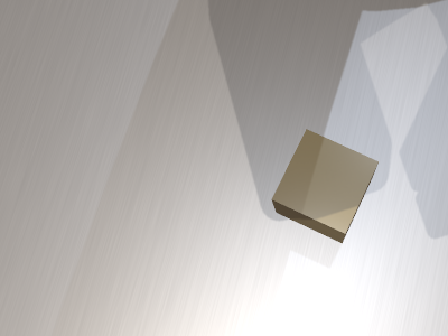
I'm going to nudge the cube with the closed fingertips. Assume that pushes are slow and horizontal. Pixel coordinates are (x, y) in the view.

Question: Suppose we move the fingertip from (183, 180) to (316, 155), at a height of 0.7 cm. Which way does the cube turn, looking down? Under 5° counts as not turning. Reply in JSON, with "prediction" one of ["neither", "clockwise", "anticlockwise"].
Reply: {"prediction": "clockwise"}
